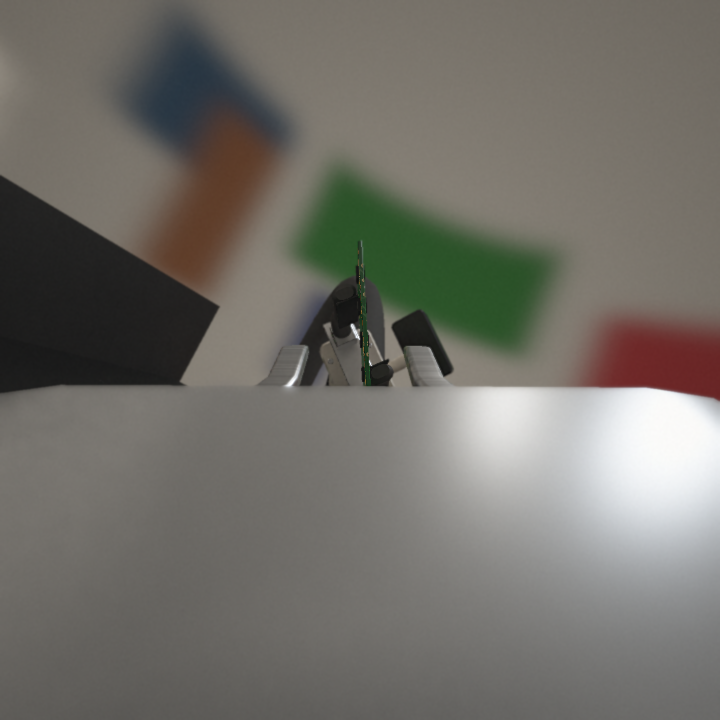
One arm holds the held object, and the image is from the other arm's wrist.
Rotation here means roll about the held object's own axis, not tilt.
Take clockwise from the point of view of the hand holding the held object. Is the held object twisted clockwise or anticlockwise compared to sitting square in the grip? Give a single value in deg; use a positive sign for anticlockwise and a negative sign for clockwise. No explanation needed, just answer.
+21
